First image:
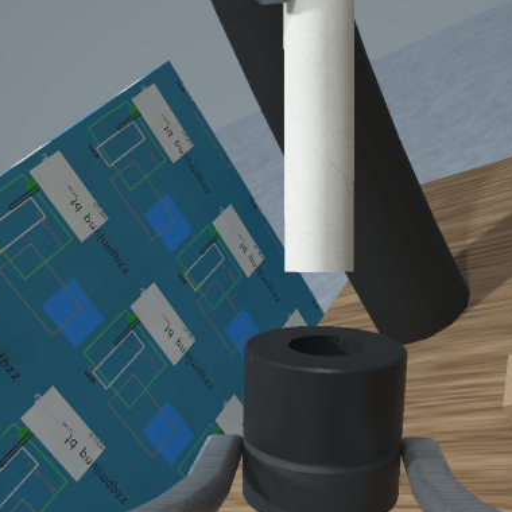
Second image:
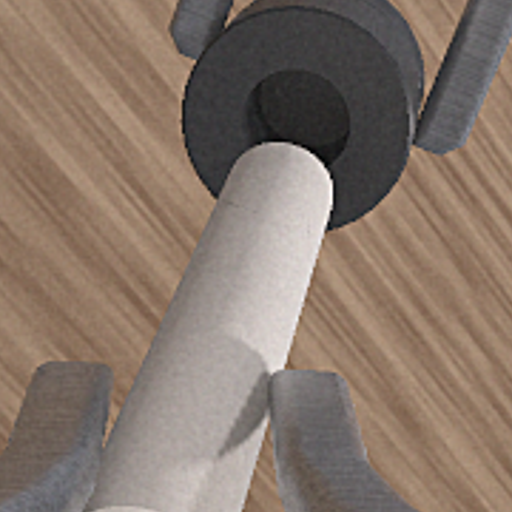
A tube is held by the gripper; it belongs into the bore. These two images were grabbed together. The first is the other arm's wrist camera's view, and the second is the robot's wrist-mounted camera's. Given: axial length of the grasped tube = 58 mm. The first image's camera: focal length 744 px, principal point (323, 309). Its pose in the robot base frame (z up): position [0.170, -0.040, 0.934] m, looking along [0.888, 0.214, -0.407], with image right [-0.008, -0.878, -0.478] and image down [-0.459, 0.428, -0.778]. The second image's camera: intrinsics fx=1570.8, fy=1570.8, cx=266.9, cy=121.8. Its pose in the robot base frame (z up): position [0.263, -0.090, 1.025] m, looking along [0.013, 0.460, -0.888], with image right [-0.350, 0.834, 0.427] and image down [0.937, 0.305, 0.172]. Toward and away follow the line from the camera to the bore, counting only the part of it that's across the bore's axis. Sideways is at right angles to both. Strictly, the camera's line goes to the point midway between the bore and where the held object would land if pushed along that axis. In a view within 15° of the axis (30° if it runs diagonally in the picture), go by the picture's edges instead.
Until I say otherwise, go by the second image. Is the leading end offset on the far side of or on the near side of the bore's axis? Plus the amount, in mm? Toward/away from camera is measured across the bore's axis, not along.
4.0 mm to the far side
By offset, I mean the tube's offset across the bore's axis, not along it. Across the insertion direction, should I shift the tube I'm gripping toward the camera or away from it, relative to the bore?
I should shift it toward the camera.
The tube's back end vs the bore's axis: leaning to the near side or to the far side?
far side
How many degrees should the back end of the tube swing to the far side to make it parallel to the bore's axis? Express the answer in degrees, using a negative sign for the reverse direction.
-8
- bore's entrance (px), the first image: (326, 345)
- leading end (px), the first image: (319, 271)
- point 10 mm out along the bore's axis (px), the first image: (328, 277)
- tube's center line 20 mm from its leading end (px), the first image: (319, 133)
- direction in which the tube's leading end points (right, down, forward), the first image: [0.00, 1.00, 0.08]
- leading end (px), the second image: (280, 191)
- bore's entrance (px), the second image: (295, 122)
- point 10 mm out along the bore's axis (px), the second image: (282, 146)
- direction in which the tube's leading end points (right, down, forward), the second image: [0.16, -0.37, 0.92]
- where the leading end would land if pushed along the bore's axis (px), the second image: (294, 165)
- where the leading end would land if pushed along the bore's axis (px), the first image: (316, 337)
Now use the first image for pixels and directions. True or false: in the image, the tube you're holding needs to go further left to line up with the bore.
False
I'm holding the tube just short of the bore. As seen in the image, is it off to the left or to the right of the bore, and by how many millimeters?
To the left, 1.4 mm
